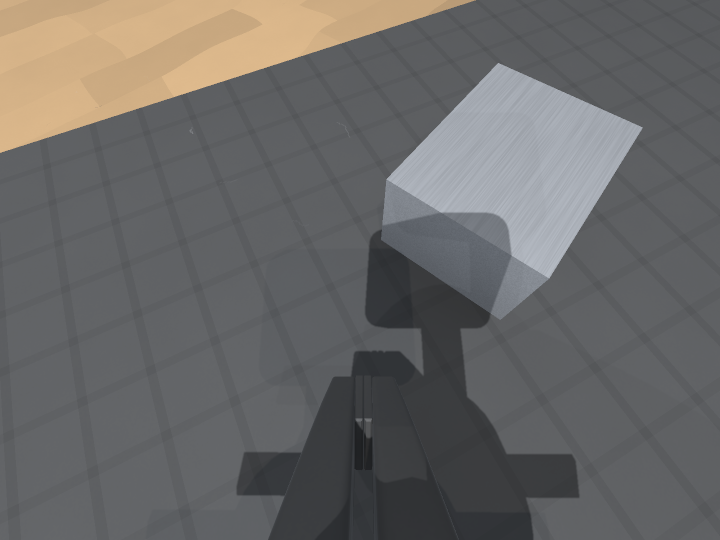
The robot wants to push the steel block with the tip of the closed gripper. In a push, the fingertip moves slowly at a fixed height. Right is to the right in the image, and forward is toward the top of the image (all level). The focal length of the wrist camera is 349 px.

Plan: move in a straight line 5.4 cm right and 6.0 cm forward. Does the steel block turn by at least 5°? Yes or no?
Yes
